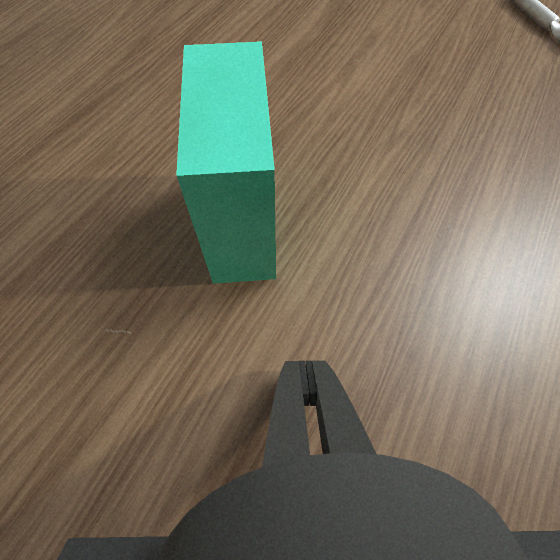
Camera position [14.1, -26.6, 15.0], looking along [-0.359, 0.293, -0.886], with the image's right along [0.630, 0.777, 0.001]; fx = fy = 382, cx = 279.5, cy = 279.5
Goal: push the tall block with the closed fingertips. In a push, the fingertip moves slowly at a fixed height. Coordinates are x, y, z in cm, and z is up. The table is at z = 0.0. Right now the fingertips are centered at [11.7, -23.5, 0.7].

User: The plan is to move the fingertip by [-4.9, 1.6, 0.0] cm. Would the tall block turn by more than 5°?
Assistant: No
